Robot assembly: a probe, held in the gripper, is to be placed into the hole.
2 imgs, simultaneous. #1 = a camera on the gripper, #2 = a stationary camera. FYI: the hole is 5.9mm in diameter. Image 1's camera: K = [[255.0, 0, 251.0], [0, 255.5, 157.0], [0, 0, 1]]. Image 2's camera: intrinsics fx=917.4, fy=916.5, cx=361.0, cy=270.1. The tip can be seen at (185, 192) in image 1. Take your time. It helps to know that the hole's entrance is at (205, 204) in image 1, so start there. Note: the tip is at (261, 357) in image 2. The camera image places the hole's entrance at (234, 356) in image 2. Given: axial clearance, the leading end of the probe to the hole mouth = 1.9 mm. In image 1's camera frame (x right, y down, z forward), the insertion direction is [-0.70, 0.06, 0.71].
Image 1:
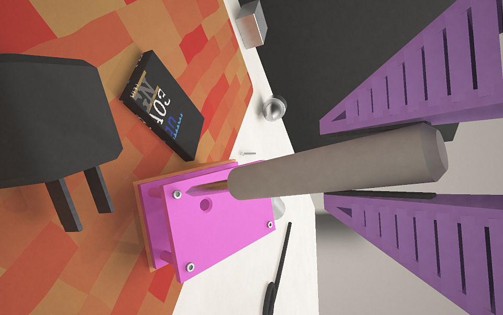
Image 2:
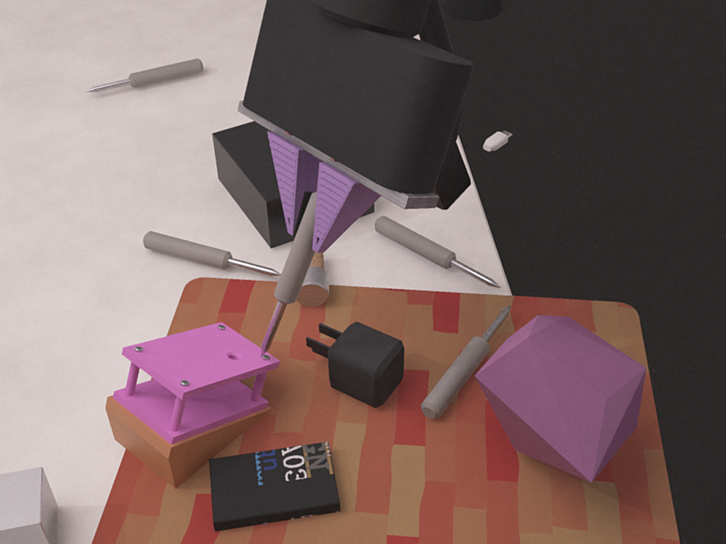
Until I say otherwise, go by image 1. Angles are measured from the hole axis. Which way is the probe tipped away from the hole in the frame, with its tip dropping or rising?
dropping
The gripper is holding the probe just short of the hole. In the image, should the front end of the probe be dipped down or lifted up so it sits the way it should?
up
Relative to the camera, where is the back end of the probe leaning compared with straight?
Toward the camera
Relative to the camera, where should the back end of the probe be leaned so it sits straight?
Away from the camera
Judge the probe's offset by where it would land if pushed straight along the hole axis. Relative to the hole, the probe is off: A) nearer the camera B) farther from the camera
A
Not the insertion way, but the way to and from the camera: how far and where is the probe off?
13 mm too close to the camera
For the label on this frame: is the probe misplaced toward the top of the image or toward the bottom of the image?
Top
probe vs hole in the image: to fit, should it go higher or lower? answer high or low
low
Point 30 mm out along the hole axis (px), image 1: (246, 210)
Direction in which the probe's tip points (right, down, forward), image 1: [-0.68, 0.18, 0.71]
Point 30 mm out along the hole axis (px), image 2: (247, 306)
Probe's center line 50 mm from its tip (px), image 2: (291, 278)
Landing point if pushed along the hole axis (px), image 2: (260, 359)
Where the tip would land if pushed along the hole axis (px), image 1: (183, 192)
